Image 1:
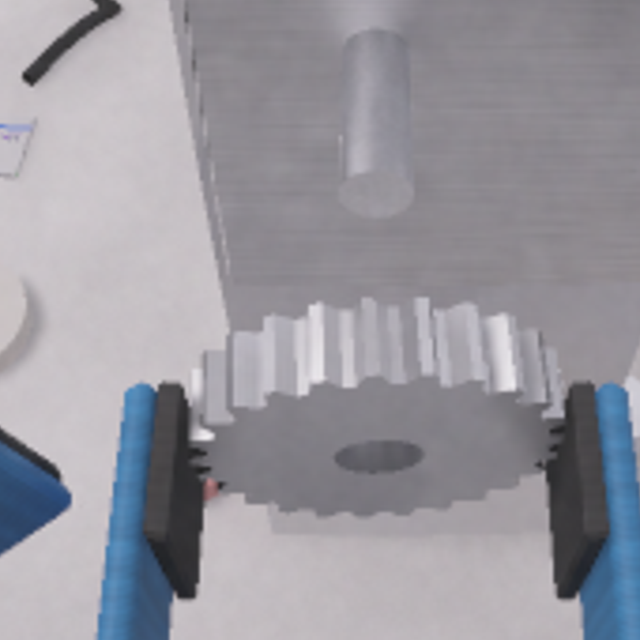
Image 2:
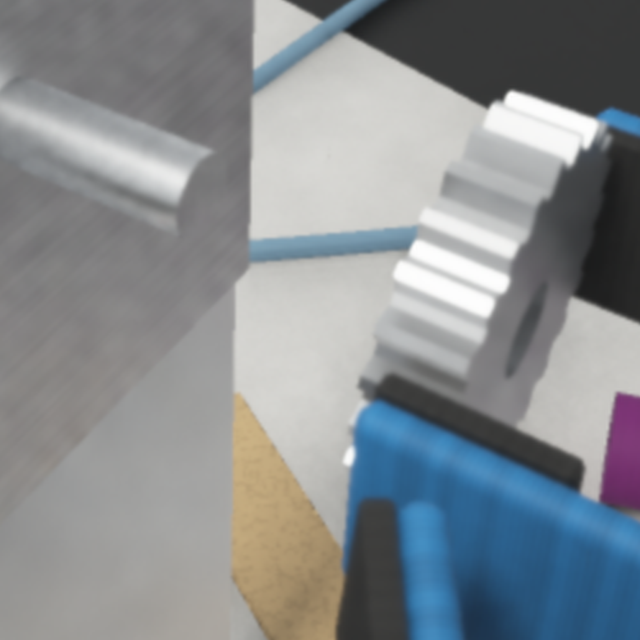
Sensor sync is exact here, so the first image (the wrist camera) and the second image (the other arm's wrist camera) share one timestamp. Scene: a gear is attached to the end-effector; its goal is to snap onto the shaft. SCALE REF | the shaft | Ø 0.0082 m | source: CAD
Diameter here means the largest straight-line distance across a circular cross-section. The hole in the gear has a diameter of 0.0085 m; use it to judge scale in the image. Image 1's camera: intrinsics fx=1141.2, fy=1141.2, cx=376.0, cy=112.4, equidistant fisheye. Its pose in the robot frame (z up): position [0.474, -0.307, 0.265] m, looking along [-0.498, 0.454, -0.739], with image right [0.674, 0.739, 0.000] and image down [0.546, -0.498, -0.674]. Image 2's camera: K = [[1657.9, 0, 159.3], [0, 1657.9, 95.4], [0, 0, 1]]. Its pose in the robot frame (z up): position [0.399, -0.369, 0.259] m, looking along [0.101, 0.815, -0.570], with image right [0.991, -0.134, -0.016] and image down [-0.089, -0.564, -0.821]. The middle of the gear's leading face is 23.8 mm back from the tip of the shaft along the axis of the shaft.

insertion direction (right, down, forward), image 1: [0.00, -0.74, 0.67]
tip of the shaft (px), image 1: (375, 194)
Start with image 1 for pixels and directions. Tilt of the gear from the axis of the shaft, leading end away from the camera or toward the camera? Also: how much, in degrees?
3° toward
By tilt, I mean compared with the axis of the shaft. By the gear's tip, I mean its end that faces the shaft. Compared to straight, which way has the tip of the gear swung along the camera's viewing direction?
Toward the camera
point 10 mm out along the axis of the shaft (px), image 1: (375, 270)
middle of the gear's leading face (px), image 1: (375, 388)
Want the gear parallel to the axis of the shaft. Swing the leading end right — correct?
yes
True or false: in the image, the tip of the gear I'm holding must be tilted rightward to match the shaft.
True
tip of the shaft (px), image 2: (201, 195)
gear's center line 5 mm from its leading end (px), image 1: (378, 435)
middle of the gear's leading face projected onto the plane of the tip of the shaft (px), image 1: (375, 194)
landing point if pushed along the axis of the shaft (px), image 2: (201, 196)
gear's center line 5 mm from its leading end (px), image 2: (500, 319)
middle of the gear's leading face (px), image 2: (443, 296)
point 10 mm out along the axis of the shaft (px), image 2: (298, 235)
